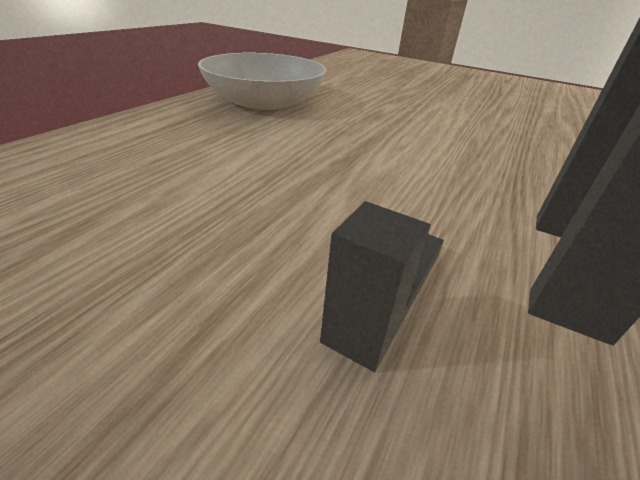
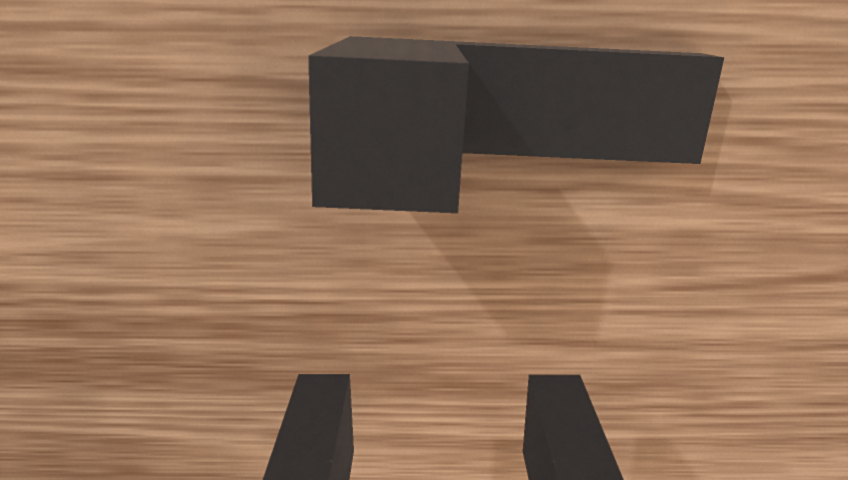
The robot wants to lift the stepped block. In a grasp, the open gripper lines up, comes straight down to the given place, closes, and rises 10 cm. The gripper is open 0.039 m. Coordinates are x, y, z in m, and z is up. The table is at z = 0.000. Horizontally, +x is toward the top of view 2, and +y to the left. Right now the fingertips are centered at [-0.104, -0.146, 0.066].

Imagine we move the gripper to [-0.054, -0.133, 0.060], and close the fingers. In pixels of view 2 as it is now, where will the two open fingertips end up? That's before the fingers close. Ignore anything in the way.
[280, 193] and [470, 194]

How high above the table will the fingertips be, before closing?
0.060 m

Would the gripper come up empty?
No.

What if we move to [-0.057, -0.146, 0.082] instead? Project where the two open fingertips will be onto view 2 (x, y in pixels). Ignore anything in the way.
[329, 247] and [556, 247]

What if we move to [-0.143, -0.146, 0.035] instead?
[370, 450] and [500, 450]
